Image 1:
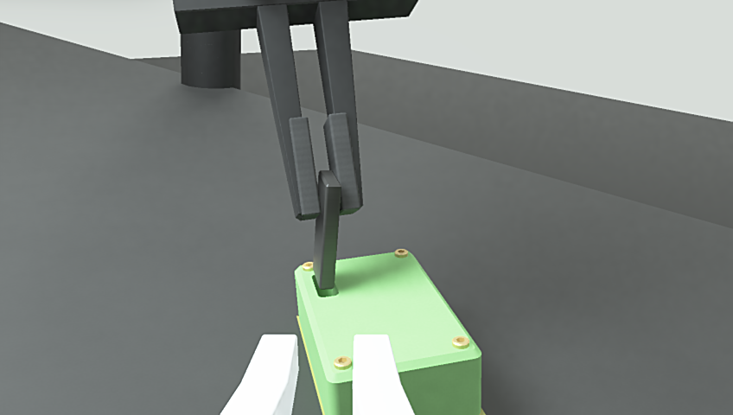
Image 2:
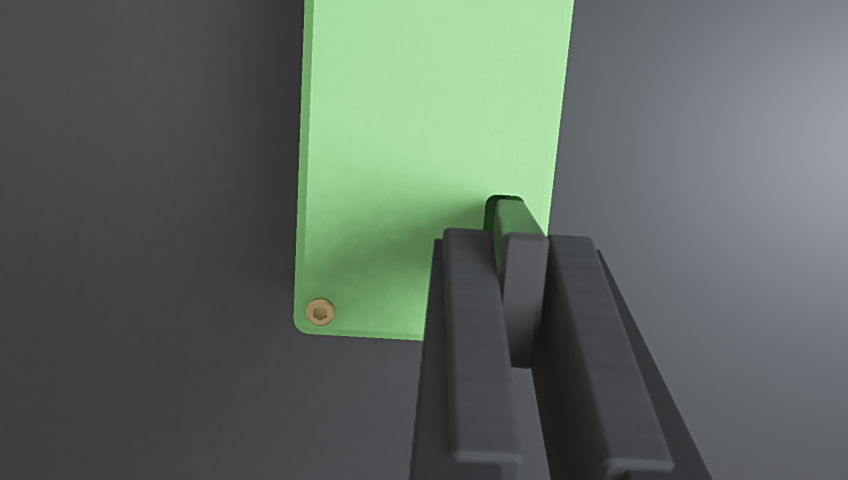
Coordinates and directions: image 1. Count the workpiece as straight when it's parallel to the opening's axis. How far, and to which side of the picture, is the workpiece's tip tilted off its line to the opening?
8° to the left

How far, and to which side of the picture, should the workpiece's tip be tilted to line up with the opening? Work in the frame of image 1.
8° to the right
